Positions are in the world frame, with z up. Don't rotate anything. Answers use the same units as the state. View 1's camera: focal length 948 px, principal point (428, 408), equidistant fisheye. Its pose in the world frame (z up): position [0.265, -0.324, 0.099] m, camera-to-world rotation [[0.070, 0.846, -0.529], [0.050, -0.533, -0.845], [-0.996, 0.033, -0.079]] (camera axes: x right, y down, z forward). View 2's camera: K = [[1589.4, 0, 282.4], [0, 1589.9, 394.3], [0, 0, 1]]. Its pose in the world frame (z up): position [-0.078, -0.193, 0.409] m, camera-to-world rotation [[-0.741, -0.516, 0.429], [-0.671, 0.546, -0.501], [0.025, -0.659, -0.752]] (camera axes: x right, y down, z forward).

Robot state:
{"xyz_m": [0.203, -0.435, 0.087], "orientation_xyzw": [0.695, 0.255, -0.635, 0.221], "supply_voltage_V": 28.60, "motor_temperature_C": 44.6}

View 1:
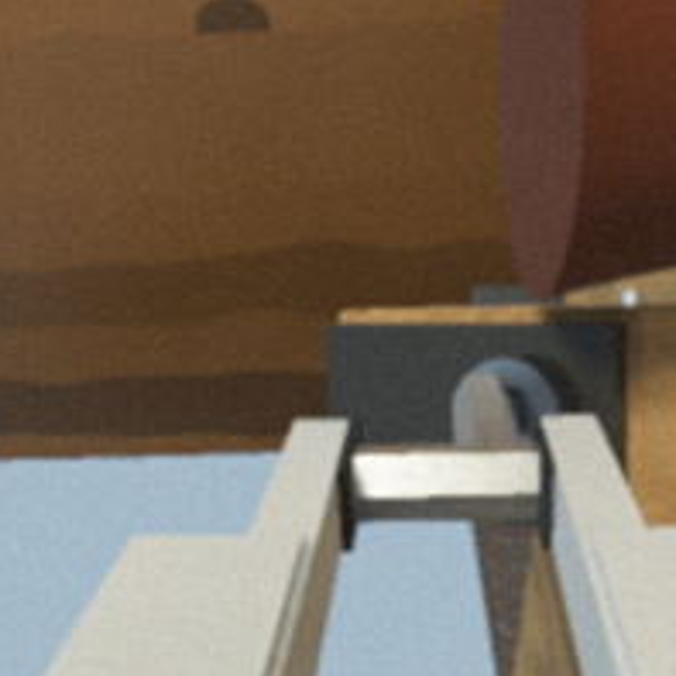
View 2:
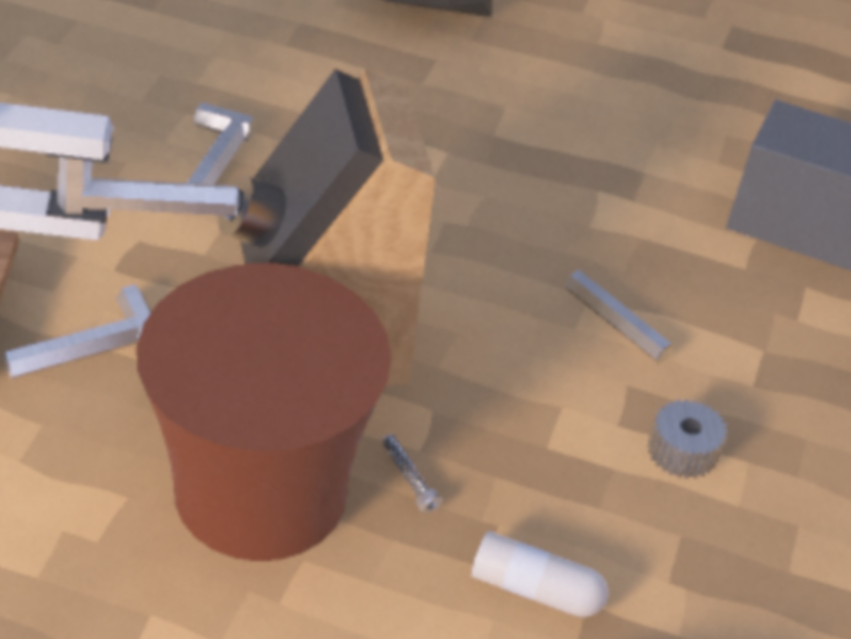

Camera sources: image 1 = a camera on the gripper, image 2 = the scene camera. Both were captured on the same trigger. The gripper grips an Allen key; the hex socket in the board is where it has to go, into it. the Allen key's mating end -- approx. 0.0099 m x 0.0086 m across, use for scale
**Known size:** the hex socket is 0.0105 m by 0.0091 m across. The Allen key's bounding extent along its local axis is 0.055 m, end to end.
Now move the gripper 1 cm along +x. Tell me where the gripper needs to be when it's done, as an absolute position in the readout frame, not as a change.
[0.213, -0.435, 0.087]
